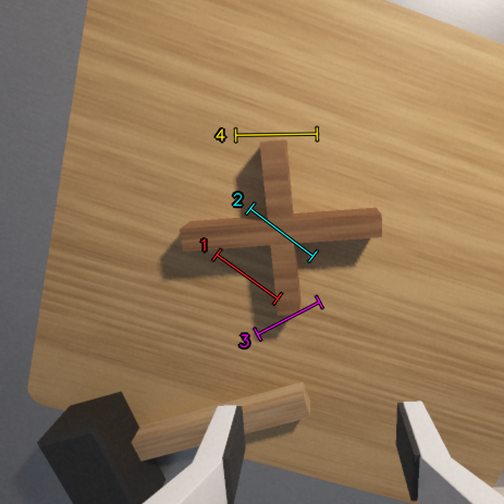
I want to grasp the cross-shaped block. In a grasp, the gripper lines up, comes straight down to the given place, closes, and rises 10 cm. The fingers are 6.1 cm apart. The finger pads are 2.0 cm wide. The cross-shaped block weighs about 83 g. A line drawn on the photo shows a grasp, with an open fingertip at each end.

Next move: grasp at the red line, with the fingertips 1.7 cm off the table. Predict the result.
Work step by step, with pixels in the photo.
Open fingertips: [216, 254] and [277, 298]
Way in: a finger hits the cross-shaped block at [276, 304].
Answer: A finger hits the cross-shaped block on the way in.
